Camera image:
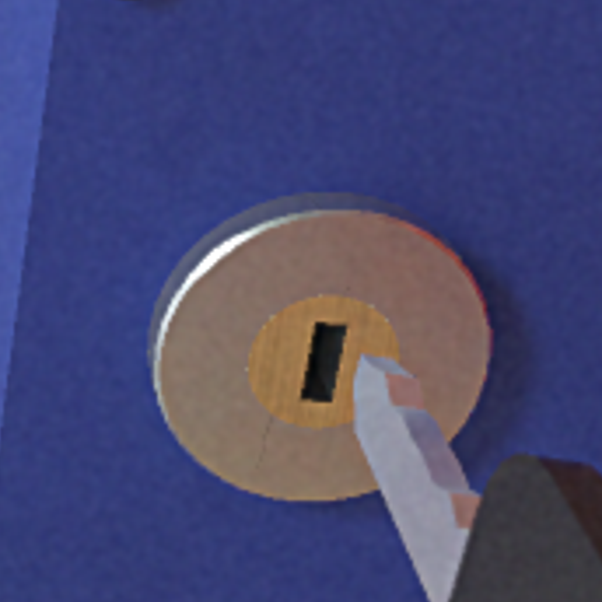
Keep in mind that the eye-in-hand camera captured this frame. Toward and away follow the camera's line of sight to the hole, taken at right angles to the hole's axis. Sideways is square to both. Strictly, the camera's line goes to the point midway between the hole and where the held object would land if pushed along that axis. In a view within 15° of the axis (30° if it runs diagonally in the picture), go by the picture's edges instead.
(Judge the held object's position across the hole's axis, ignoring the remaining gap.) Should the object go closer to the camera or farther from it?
Farther
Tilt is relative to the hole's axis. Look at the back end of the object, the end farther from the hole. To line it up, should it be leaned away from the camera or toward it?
Away
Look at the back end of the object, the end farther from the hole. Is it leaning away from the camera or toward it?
Toward it
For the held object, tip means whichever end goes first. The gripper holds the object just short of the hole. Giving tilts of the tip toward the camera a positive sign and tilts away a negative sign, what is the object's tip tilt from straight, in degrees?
-3°
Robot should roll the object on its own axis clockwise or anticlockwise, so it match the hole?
anticlockwise
